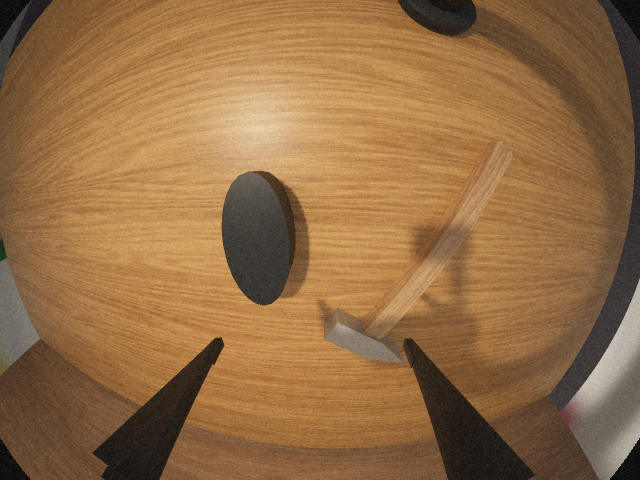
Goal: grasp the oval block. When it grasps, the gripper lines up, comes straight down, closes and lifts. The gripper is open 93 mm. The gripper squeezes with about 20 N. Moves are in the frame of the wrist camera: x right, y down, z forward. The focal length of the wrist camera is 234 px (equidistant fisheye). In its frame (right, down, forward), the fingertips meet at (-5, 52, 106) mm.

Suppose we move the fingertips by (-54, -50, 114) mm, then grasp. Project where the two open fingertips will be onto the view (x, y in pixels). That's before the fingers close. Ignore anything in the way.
(217, 242) and (307, 240)

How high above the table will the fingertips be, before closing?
7 mm

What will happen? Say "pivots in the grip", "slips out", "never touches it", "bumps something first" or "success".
success
